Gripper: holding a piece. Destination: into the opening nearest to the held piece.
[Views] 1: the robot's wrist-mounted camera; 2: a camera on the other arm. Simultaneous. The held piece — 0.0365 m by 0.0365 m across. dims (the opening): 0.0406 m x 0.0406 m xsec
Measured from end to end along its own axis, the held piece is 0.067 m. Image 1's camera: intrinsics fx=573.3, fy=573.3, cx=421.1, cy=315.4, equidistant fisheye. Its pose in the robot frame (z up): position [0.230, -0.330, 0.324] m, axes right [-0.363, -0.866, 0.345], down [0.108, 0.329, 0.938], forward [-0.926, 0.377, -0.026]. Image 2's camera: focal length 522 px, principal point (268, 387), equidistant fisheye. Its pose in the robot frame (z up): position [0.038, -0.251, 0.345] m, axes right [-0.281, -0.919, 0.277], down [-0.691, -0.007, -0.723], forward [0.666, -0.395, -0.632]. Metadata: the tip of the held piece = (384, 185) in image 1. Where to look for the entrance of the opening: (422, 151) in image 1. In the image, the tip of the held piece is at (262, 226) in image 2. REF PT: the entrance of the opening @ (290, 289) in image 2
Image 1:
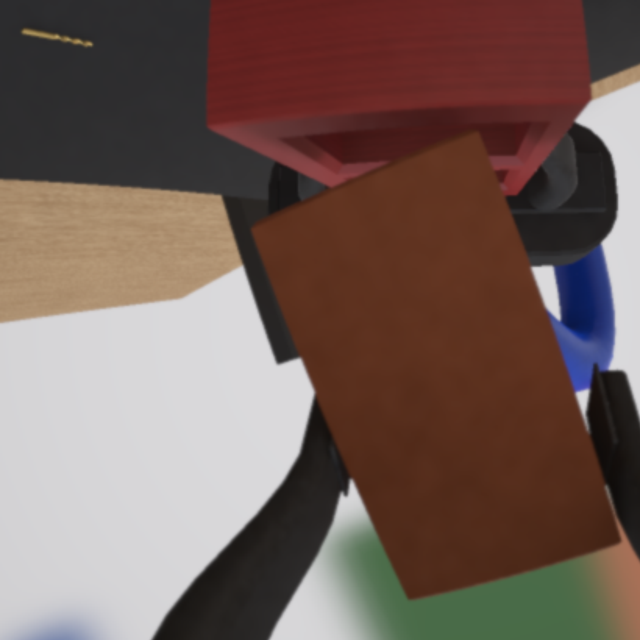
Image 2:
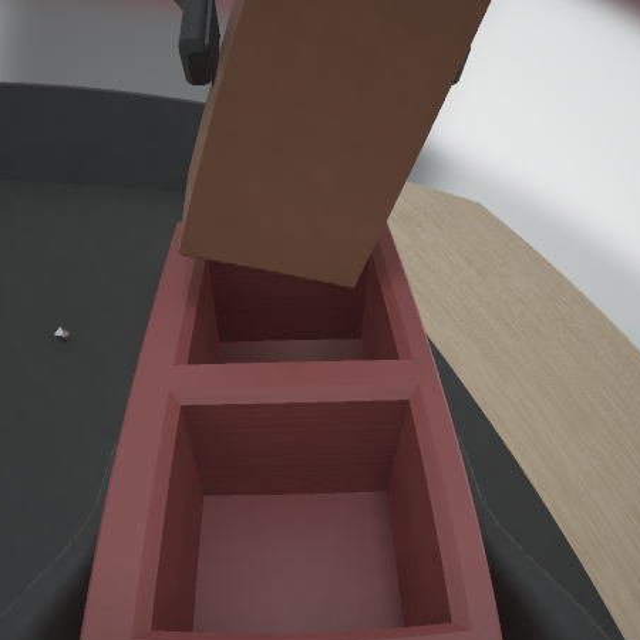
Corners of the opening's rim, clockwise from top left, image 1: (291, 139), (537, 124), (516, 164), (343, 172)
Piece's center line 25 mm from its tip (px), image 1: (436, 319)
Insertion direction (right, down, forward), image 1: [-0.04, -0.99, -0.10]
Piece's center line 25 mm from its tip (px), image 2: (297, 127)
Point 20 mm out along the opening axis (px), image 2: (289, 206)
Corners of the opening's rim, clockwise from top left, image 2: (206, 244), (370, 240), (401, 352), (185, 357)
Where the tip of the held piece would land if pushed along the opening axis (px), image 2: (264, 256)
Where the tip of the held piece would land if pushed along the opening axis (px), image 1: (382, 139)

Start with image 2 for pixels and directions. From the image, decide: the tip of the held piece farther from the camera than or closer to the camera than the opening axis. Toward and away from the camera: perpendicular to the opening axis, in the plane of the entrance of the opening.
Farther

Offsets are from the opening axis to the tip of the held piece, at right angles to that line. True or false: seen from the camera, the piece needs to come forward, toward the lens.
True

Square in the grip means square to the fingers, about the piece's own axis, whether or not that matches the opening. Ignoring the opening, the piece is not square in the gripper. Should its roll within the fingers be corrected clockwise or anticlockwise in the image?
Clockwise

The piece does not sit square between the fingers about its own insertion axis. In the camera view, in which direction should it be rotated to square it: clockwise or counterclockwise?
Clockwise

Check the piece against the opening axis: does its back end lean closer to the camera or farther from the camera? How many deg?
1° closer

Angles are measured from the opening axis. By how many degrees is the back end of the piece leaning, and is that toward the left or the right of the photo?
19°, toward the right.

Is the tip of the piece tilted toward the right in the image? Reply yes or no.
no

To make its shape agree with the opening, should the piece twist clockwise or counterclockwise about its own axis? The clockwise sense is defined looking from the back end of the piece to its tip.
Clockwise

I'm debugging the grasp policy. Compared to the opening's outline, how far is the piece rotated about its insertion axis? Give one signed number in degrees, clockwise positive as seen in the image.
-5°
